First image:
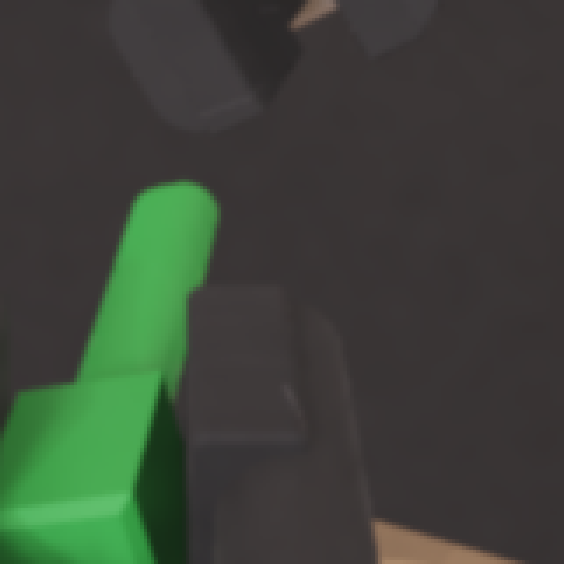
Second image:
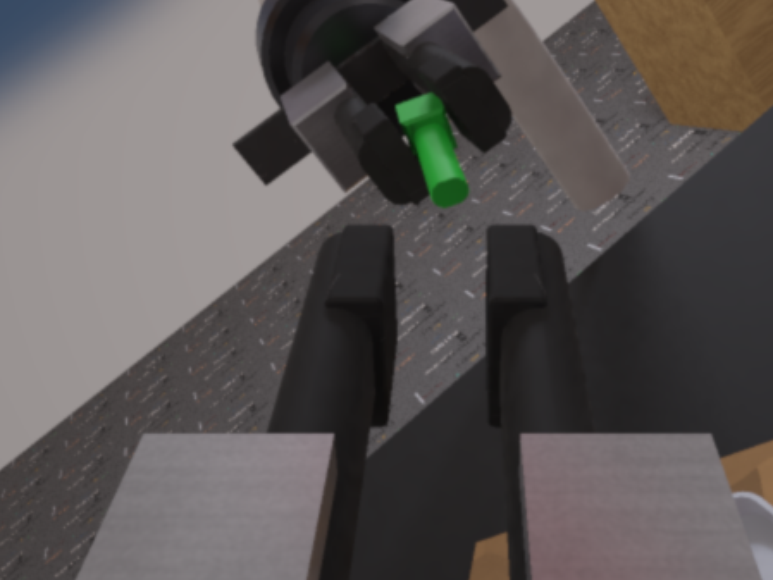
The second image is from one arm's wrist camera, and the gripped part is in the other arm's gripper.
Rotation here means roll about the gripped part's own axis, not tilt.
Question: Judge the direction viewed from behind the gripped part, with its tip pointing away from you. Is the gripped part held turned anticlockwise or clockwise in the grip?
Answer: Anticlockwise
